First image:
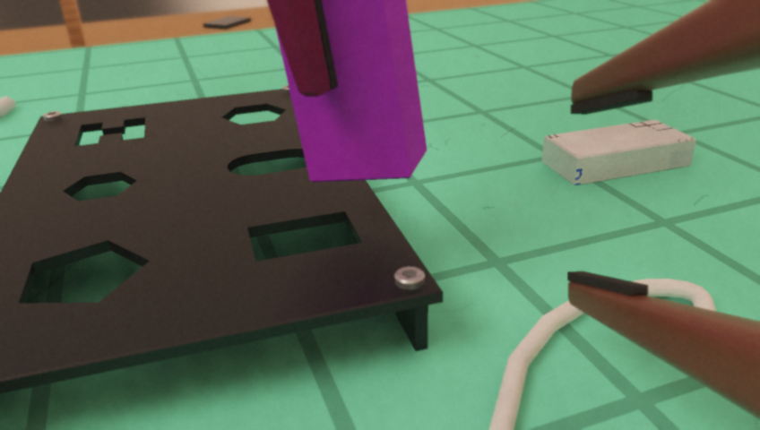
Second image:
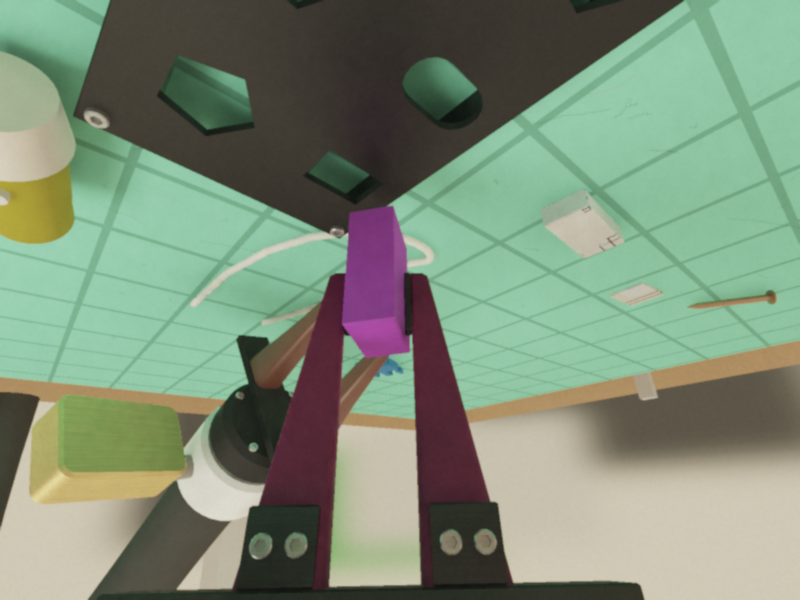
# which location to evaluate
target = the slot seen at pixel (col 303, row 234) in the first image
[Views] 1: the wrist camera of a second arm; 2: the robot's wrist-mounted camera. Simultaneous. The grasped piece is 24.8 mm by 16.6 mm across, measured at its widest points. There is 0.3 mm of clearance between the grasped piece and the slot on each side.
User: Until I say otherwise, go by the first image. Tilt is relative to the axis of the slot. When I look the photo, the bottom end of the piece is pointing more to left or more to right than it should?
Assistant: right
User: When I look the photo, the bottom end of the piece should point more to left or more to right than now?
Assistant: left
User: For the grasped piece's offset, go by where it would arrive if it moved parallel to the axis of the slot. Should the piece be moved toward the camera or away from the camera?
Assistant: toward the camera
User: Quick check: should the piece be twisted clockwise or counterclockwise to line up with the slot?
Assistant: counterclockwise
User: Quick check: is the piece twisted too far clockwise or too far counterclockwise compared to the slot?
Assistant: clockwise
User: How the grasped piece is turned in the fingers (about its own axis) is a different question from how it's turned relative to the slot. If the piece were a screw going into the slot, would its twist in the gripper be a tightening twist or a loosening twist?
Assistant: It would be a loosening twist of 13 degrees.
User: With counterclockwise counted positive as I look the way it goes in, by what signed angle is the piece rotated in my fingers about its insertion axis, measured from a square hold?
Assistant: 13°
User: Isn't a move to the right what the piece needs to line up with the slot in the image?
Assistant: No
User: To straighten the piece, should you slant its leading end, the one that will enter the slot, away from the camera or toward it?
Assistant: away
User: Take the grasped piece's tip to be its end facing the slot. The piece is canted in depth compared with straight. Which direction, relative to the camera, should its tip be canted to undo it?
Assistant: Away from the camera
